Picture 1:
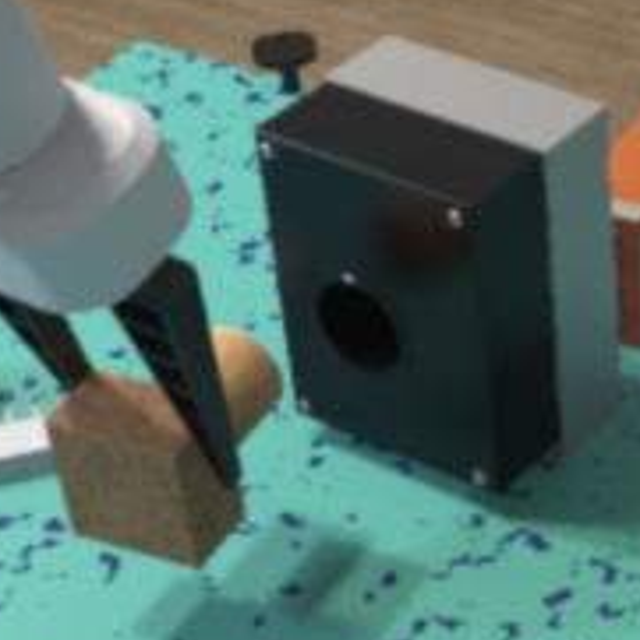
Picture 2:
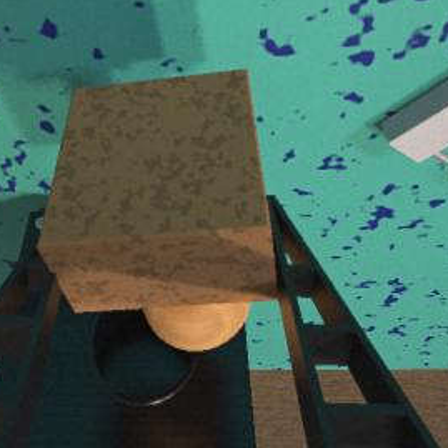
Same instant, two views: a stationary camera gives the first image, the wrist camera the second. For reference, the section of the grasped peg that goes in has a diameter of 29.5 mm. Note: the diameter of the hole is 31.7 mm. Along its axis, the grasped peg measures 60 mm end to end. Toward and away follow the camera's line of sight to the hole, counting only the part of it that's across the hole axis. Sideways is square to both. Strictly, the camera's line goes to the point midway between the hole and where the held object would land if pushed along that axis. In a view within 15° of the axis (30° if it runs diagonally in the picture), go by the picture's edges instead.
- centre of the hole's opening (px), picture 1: (358, 328)
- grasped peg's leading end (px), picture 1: (238, 369)
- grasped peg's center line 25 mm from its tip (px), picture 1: (191, 420)
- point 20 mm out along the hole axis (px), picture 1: (314, 362)
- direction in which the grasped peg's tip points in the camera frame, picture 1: [0.37, -0.59, 0.72]
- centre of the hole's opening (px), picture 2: (142, 339)
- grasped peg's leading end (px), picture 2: (196, 292)
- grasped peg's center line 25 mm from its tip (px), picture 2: (182, 241)
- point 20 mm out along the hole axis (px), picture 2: (141, 311)
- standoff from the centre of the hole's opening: 34.8 mm
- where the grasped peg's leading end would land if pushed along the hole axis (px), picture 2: (191, 344)
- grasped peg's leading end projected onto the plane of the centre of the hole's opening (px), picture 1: (317, 310)
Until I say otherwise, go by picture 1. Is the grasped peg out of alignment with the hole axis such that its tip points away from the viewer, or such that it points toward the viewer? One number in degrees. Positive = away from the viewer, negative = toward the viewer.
6.2
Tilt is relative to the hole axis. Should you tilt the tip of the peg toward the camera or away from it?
toward
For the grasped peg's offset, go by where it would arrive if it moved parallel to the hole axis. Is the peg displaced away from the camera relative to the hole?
Yes
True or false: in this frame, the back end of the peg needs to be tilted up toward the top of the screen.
True
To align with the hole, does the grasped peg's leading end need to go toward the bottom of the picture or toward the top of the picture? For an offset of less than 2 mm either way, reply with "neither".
down
